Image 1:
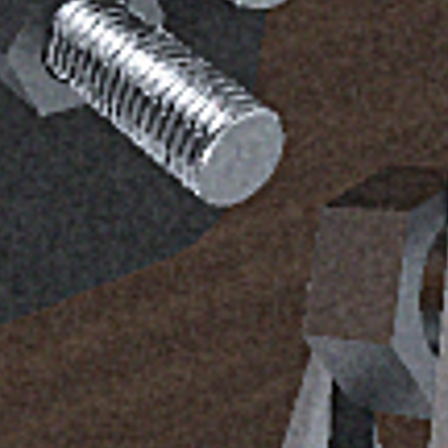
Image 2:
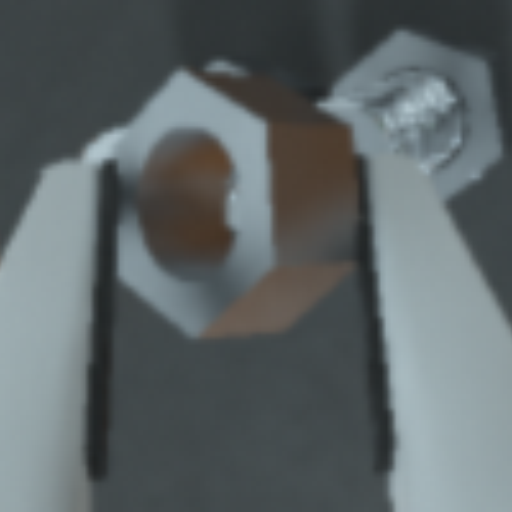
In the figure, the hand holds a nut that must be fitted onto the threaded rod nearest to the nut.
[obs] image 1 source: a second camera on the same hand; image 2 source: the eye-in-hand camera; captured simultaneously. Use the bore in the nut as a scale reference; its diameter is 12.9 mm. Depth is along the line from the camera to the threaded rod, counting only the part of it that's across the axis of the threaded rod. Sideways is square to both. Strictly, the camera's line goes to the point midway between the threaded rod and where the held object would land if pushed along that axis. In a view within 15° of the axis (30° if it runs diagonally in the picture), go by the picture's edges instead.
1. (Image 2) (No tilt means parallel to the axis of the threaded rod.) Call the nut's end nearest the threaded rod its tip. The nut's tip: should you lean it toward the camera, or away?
away
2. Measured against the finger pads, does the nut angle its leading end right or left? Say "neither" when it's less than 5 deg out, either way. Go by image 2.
Right
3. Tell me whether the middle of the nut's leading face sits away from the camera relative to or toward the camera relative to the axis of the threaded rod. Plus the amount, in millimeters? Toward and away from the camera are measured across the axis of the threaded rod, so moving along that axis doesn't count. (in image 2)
Toward, 0.8 mm
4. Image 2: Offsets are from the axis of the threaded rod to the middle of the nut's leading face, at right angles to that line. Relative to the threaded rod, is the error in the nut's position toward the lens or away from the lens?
Toward the lens
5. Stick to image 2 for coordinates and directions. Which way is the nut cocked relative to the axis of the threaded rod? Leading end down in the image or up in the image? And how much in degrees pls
Down, 18 deg
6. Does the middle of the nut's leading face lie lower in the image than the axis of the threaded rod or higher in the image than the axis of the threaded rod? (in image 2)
Lower
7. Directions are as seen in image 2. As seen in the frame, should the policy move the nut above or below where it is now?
Above
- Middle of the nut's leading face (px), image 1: (369, 282)
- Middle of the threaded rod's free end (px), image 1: (243, 159)
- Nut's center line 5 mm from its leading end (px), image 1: (412, 286)
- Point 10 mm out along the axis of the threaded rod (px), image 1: (304, 208)
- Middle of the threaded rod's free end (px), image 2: (337, 158)
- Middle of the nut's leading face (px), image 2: (277, 202)
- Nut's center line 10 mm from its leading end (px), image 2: (188, 203)
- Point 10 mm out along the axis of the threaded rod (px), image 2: (305, 173)
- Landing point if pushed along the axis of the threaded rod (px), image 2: (350, 166)
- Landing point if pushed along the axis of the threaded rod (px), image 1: (234, 172)
